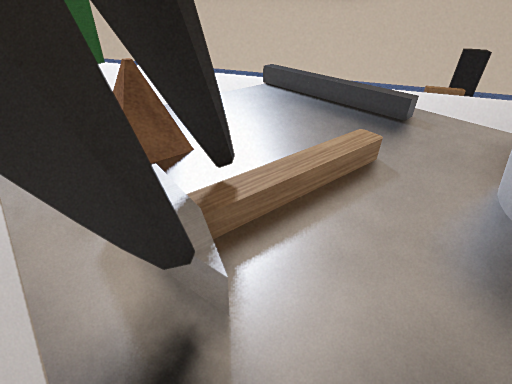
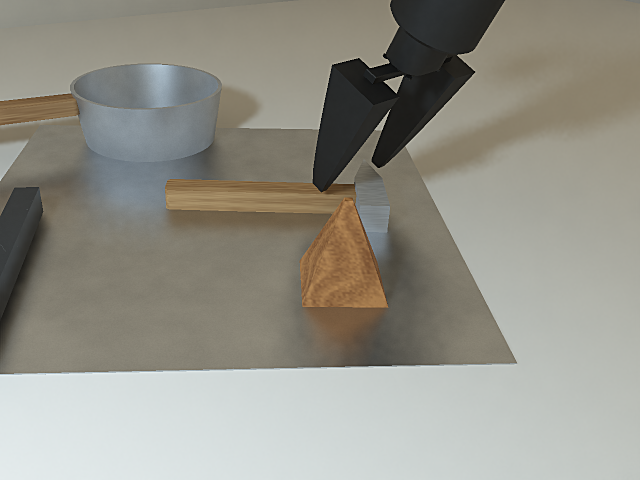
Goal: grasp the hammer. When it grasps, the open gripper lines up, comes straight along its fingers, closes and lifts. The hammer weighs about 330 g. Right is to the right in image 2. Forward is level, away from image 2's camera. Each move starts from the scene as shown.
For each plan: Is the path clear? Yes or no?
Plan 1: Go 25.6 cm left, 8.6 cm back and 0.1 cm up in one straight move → No
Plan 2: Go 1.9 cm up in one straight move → Yes
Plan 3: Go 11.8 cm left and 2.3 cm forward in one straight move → No
